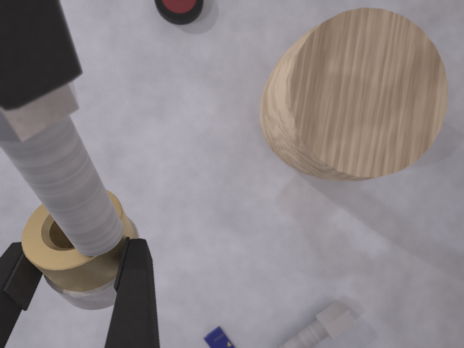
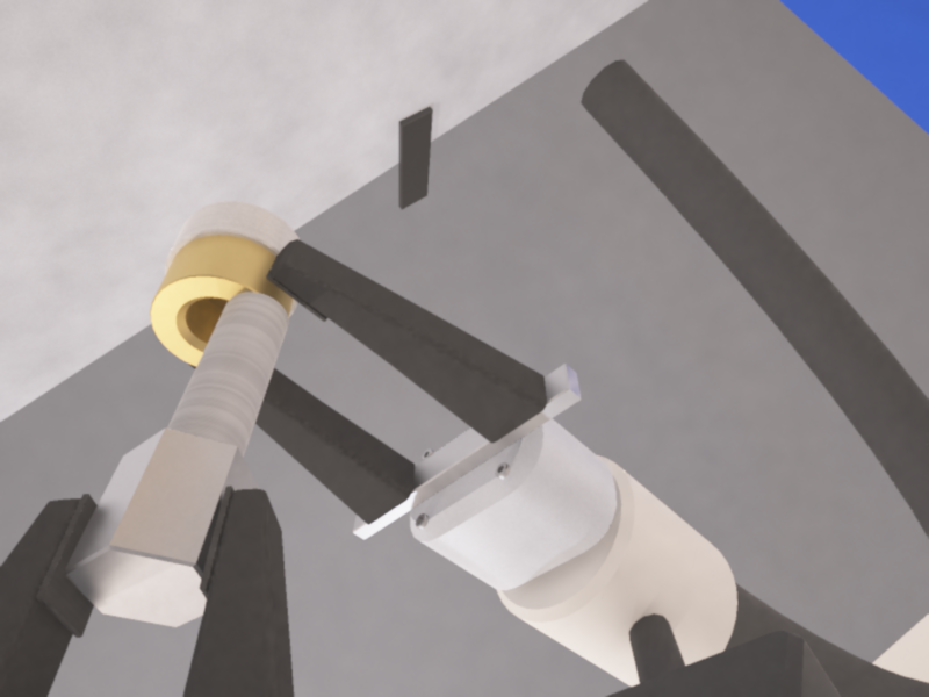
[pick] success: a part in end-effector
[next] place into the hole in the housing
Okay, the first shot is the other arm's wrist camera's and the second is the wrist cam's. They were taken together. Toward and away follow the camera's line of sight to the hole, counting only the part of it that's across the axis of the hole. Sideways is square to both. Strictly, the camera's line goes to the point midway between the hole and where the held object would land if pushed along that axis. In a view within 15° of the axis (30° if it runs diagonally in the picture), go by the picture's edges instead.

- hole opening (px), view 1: (73, 223)
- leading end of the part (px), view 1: (99, 234)
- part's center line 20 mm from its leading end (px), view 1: (74, 193)
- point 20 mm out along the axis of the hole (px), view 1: (44, 184)
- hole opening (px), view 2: (217, 327)
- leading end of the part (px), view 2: (256, 317)
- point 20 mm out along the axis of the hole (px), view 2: (196, 385)
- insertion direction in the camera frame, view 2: [-0.05, -0.67, 0.74]
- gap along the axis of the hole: 0.6 mm
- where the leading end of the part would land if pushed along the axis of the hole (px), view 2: (257, 316)
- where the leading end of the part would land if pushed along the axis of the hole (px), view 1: (99, 235)
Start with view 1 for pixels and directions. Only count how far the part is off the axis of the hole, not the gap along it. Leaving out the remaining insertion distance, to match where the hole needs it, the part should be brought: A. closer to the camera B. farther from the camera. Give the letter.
B
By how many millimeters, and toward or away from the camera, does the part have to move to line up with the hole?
10.0 mm away from the camera.
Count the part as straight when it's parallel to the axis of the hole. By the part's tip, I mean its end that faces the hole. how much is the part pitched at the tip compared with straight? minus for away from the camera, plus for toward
+3.2°
